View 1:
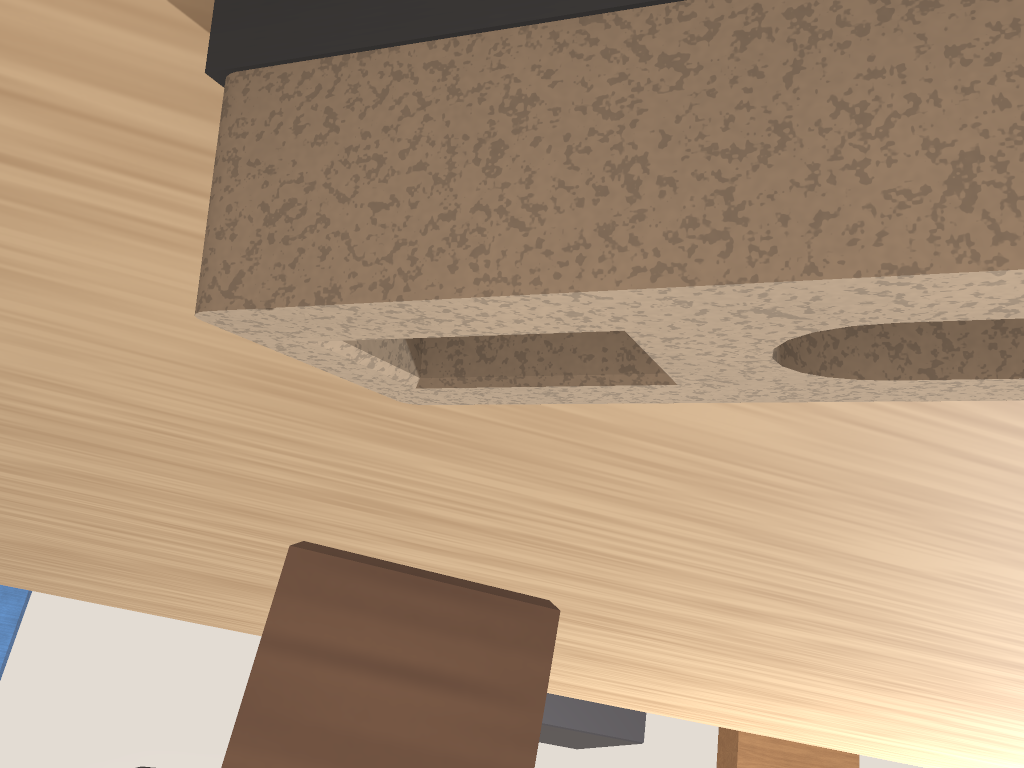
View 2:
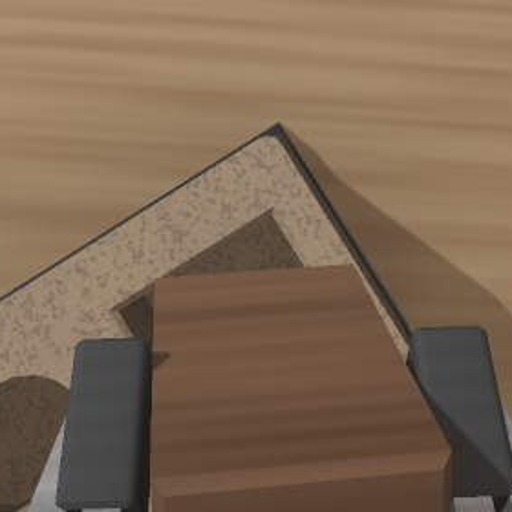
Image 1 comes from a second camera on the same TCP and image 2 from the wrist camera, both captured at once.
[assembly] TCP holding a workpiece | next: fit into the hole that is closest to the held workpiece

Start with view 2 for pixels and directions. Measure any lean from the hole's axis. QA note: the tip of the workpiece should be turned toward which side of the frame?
Right

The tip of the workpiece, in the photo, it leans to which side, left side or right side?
left

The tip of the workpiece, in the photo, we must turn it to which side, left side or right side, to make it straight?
right

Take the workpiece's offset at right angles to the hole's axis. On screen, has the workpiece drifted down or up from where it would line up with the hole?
Up

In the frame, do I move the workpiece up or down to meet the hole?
down

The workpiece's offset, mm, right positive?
6.2 mm

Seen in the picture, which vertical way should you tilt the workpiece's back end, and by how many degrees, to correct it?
Up, 15°

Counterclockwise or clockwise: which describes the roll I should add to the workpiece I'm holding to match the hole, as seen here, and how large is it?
Counterclockwise, 30°.

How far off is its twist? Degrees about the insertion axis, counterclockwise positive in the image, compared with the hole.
-30

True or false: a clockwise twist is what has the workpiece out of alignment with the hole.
True
